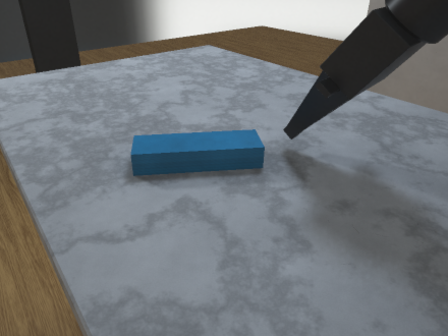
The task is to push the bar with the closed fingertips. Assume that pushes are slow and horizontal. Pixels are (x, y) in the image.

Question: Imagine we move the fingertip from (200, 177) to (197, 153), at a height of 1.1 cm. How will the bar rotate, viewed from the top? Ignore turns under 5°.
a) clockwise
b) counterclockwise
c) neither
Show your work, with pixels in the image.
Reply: In the image, it goes mostly up.
The center of mass is at (197, 151).
The push's line passes through the center of mass.
Pushing up, through the center of mass, slides it with almost no turn.
Answer: c
